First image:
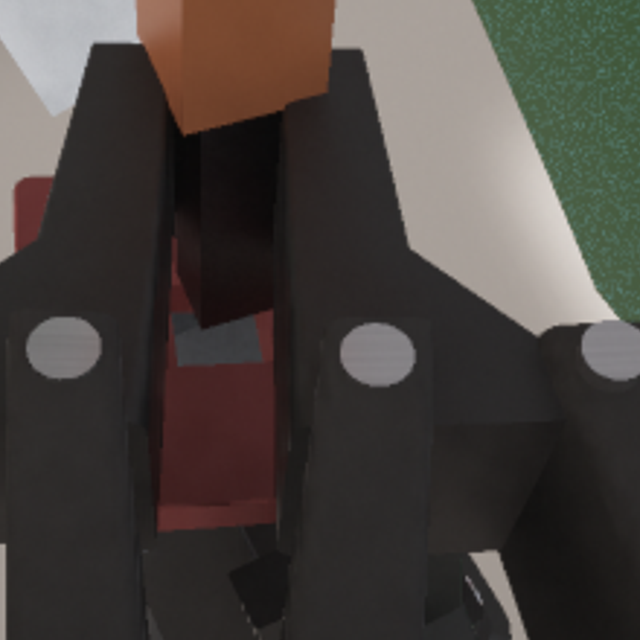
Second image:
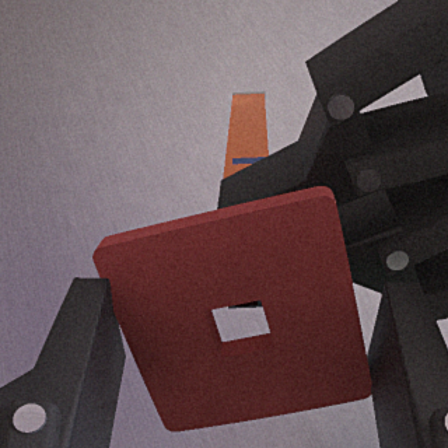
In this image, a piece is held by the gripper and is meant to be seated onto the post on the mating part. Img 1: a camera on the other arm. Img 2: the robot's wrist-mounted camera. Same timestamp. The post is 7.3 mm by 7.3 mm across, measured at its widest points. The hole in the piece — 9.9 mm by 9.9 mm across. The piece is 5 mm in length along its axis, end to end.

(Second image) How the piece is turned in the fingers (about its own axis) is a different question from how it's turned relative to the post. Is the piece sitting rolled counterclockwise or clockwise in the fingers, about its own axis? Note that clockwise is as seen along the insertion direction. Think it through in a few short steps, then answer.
Across its leading end, its midline runs from (136, 335) to (353, 291)
Square in the fingers, that would run from (129, 310) to (354, 317)
So it's rolled about 15° counterclockwise
So: Counterclockwise
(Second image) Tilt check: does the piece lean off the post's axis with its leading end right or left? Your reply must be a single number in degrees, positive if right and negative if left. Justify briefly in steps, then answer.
Leading end at (241, 314)
10 mm back along its center line: (238, 345)
If it were straight, that would be at (240, 351)
The difference has a component of 2.4 px left
At about 6.09 px/mm, that's 2.4 / 6.09 = 0.4 mm
Its rear end leans asin(0.4 / 10) = 2° that way, so its leading end points right
So: +2
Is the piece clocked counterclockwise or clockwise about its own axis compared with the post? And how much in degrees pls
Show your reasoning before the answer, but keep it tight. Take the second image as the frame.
Across its leading end, its midline runs from (136, 335) to (353, 291)
Matched to the post, that would run from (130, 315) to (355, 311)
So it's rolled about 12° counterclockwise
So: 12 degrees counterclockwise
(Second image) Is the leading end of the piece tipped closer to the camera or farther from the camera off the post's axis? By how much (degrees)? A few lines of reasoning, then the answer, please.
Leading end at (241, 314)
10 mm back along its center line: (238, 345)
If it were straight, that would be at (240, 351)
The difference has a component of 5.1 px closer to the camera
At about 4.59 px/mm, that's 5.1 / 4.59 = 1.1 mm
Its rear end leans asin(1.1 / 10) = 6° that way, so its leading end points farther from the camera
So: 6 degrees farther
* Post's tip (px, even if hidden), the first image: (224, 299)
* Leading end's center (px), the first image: (220, 322)
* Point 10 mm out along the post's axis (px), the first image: (223, 353)
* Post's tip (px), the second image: (246, 297)
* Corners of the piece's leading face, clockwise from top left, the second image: (97, 237), (330, 182), (370, 380), (171, 416)
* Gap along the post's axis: 5.3 mm
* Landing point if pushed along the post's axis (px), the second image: (241, 297)
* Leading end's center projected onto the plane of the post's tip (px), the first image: (221, 293)
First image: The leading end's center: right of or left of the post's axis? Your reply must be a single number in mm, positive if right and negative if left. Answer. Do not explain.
-0.3
